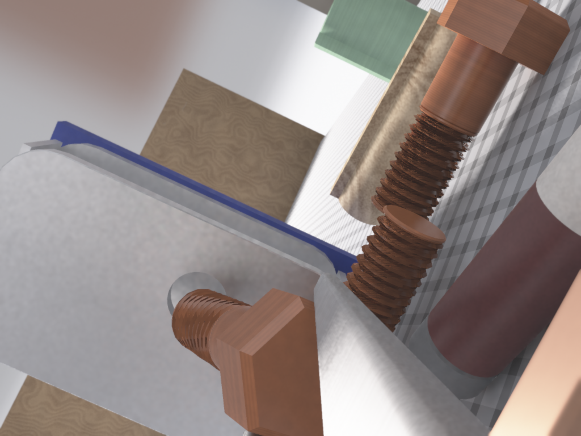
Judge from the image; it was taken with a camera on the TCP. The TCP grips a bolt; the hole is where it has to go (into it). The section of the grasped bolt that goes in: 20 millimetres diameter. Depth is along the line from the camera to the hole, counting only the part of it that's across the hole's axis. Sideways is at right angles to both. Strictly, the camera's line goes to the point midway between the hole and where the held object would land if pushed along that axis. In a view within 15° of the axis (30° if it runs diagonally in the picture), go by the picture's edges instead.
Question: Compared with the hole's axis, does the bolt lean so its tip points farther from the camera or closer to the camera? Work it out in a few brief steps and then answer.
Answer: Tip at (200, 319)
50 mm back along its center line: (269, 354)
If it were straight, that would be at (173, 381)
The difference has a component of 53.9 px closer to the camera
At about 3.87 px/mm, that's 53.9 / 3.87 = 13.9 mm
Its rear end leans asin(13.9 / 50) = 16° that way, so its tip points farther from the camera
Answer: Farther

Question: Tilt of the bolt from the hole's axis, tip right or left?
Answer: Left

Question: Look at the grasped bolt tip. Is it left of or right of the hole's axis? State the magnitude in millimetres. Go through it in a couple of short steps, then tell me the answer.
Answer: Tip at (200, 319), hole at (197, 301)
Gap along the axis ≈ 15.6 mm
Pushed straight in, it lands at (206, 305)
Its miss has a component of 10.2 px right
Scale that way ≈ 2.97 px/mm
Offset = 10.2 / 2.97 = 3.4 mm
Answer: Right, 3.4 mm
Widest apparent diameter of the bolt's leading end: 58 px
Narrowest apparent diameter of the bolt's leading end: 53 px
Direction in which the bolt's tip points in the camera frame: [-0.46, -0.05, 0.89]
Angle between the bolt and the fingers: 28°
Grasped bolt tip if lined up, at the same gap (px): (190, 314)
